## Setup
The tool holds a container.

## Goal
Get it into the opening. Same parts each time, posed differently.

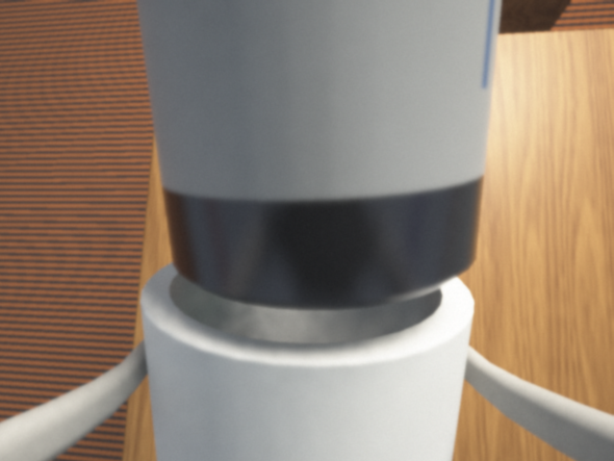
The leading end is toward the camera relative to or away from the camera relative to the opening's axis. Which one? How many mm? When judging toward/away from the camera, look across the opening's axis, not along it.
toward, 8 mm
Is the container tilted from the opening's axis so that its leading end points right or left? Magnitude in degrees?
right, 2.8°
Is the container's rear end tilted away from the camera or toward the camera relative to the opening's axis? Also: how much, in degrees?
toward, 1.4°
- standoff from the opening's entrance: 8 mm

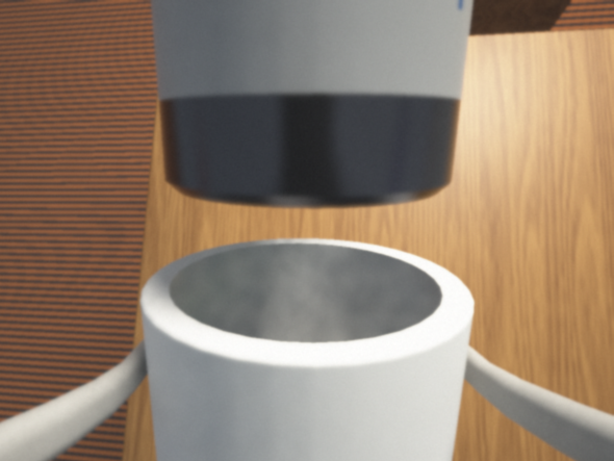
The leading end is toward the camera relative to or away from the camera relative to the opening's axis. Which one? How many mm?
0 mm
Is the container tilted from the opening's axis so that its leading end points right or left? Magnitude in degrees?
0.0°
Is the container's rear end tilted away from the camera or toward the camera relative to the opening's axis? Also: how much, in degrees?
0.0°
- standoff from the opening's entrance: 20 mm

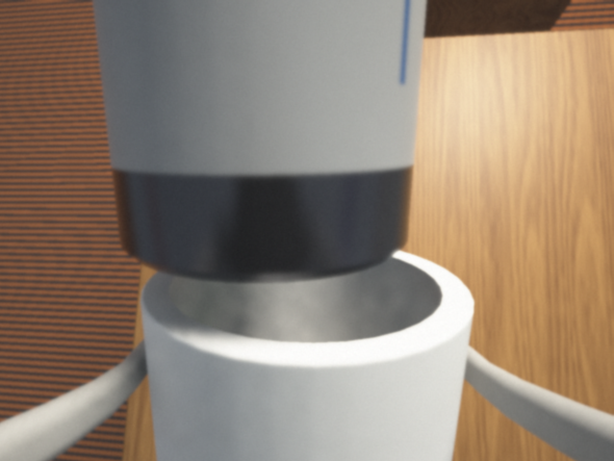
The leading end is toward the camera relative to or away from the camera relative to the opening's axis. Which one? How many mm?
toward, 4 mm
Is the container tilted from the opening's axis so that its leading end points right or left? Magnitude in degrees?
right, 0.4°
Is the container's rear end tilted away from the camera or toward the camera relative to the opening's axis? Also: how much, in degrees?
away, 1.3°
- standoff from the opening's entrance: 9 mm

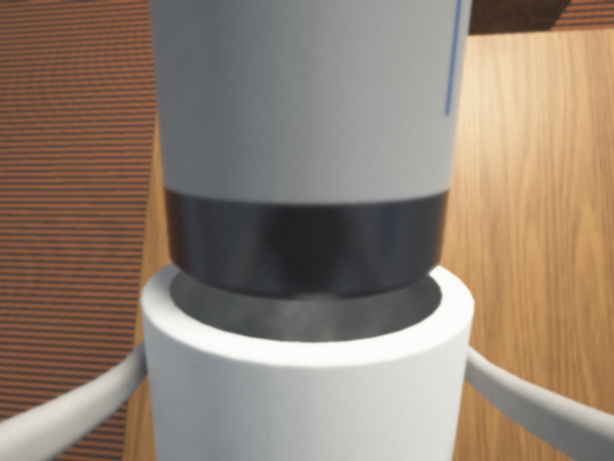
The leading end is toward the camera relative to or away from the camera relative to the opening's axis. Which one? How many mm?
0 mm
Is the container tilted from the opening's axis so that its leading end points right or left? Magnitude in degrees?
0.0°
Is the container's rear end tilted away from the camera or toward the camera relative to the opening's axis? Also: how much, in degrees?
away, 0.1°
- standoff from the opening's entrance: 6 mm
